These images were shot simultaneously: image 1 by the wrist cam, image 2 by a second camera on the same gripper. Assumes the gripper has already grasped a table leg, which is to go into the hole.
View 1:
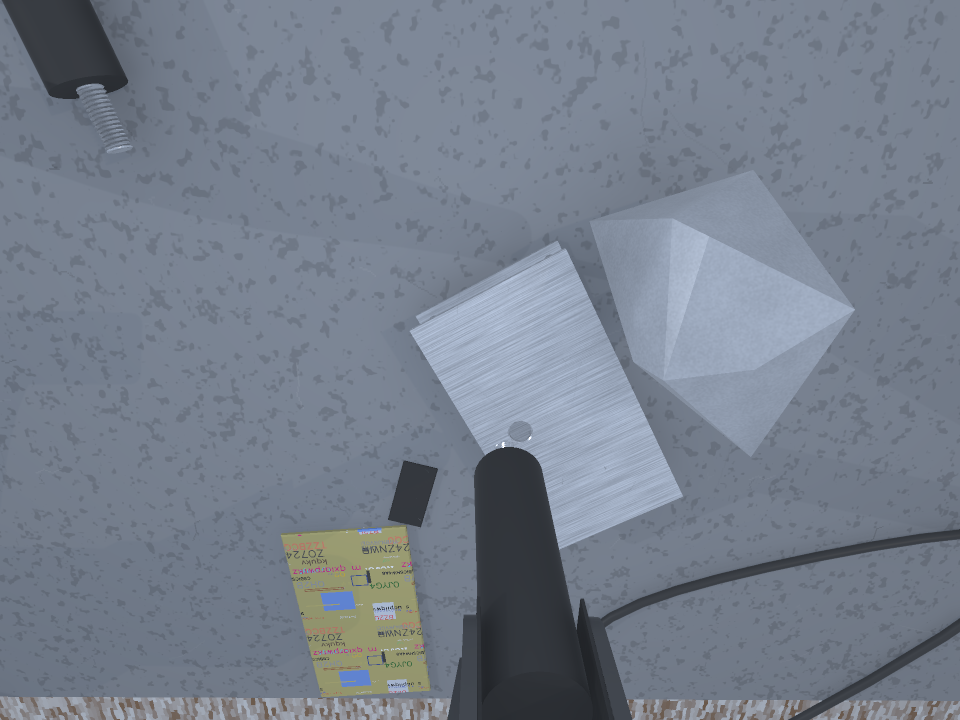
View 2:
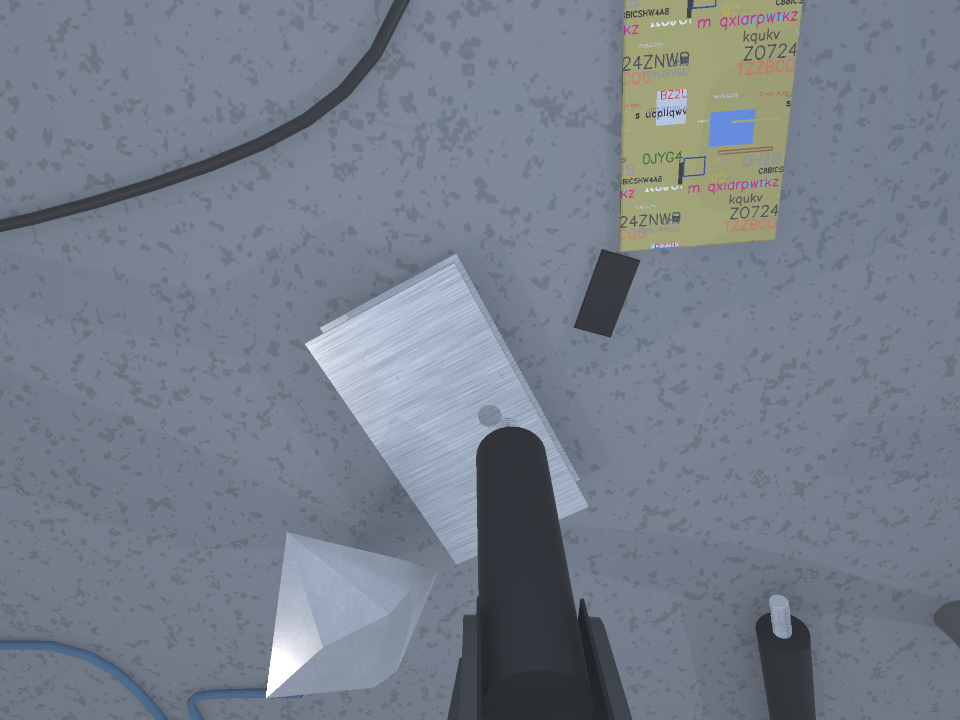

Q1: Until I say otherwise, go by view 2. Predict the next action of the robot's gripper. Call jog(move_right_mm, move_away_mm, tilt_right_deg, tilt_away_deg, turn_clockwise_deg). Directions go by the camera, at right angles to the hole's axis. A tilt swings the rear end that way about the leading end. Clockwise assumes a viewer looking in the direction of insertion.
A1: jog(-6.3, 0.8, 0, -2, 0)
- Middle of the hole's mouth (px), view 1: [520, 432]
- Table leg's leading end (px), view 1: [505, 449]
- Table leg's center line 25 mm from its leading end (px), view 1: [509, 487]
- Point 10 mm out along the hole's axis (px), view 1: [522, 445]
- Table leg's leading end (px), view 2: [508, 426]
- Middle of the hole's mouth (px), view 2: [489, 416]
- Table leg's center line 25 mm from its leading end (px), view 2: [512, 467]
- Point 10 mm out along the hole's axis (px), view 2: [490, 429]
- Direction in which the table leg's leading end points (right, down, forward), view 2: [0.00, -0.39, 0.92]
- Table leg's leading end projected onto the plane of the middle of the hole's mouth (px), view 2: [506, 413]
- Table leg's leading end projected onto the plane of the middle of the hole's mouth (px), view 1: [503, 435]

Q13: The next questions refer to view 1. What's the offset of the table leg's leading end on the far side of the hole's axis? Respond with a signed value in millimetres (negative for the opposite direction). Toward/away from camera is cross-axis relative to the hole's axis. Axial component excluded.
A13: 0.5

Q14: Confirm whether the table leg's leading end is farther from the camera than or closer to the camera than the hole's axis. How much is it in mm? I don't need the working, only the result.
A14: 0.5 mm farther
